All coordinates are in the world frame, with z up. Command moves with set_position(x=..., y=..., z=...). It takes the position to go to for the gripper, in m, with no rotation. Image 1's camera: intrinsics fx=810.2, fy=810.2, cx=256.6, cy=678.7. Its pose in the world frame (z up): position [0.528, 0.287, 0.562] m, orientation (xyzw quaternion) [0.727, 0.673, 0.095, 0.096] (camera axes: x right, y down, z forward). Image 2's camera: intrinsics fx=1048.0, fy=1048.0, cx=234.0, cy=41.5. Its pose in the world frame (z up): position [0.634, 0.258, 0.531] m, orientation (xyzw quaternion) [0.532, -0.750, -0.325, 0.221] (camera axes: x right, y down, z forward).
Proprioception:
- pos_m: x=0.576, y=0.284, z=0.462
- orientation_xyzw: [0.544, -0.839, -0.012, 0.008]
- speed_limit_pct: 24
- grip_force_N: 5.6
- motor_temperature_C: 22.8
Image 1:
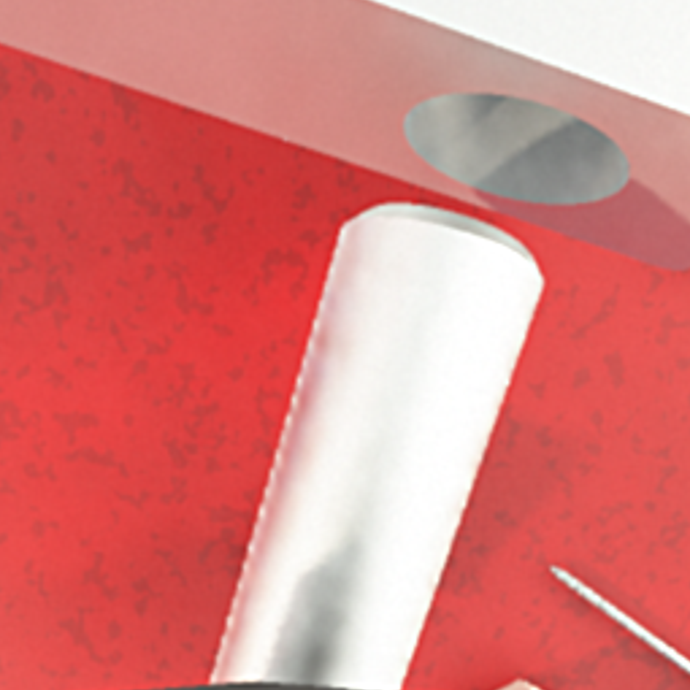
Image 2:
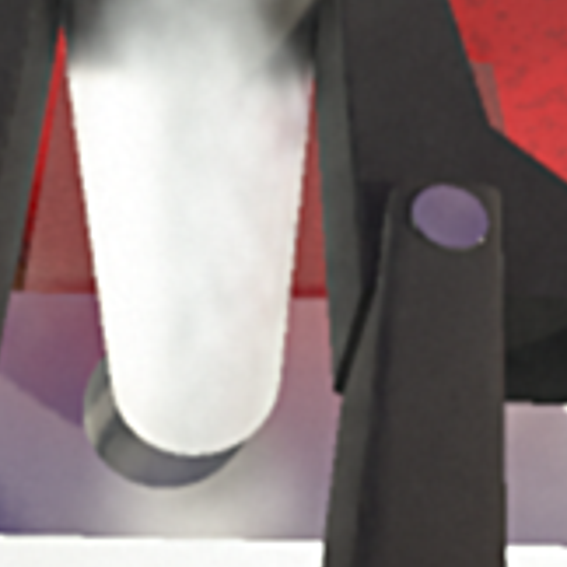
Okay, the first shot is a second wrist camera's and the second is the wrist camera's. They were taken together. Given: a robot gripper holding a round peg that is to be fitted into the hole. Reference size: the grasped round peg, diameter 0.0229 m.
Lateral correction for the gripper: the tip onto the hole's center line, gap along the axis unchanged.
set_position(x=0.577, y=0.288, z=0.461)
